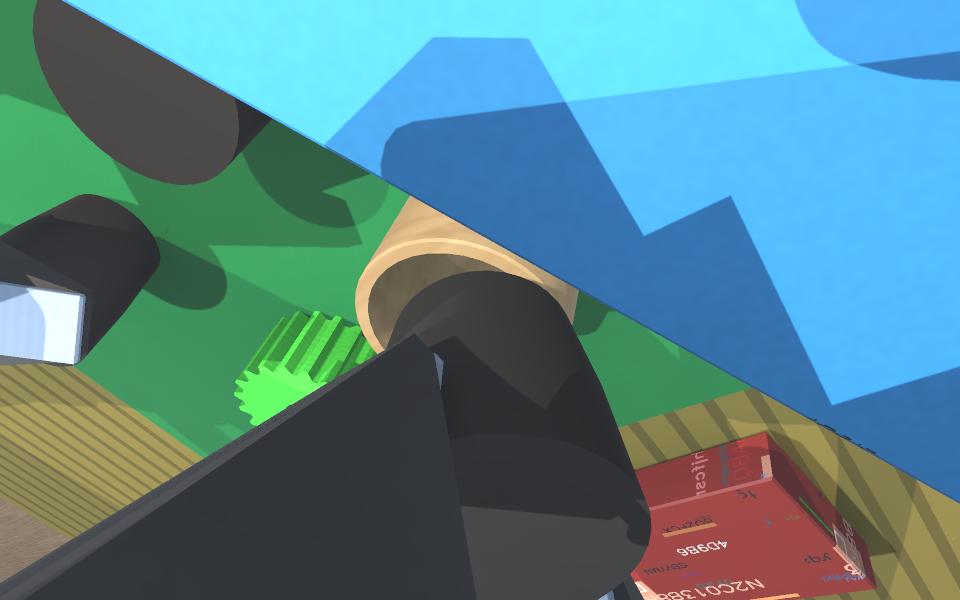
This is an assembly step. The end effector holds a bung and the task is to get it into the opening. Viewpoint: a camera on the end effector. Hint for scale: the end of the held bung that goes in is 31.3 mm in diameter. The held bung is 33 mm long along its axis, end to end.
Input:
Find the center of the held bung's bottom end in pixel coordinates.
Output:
(482, 347)

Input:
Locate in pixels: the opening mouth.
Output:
(458, 331)

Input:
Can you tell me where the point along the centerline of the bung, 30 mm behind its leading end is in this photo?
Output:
(491, 519)

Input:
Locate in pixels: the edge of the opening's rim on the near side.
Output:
(481, 260)

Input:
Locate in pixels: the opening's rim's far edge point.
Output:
(439, 387)

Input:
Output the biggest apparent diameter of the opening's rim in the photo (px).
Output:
191 px

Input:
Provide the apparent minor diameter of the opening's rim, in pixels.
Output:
132 px

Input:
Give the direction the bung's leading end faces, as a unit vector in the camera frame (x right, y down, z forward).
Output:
[-0.03, -0.56, 0.83]

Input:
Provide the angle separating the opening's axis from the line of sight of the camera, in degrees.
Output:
46.2 degrees

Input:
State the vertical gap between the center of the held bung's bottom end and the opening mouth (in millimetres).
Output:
7.8 mm

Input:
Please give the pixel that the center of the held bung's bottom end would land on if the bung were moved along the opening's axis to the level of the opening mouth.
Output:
(493, 313)

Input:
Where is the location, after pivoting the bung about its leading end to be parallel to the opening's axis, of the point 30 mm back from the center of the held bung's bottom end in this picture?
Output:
(422, 530)

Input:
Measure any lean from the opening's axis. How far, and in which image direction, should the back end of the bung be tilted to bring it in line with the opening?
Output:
12.8° to the left

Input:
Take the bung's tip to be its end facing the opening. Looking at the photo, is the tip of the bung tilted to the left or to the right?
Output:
To the left.

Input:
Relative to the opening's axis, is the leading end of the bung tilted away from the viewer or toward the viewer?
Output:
away

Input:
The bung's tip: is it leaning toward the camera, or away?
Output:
away

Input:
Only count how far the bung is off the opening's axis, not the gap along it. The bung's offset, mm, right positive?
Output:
4.4 mm

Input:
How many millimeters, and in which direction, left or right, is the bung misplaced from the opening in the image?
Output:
4.4 mm, right

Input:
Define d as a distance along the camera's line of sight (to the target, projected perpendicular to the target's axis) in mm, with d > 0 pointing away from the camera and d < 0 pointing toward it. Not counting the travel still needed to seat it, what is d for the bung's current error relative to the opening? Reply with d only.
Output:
-6.5
